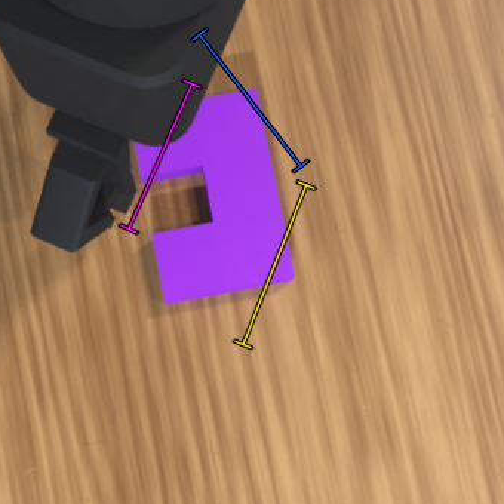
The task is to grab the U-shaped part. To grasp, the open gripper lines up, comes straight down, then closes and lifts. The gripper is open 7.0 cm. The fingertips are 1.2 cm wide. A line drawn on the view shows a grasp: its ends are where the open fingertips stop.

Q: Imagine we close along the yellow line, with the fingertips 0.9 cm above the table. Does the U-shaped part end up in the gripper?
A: No
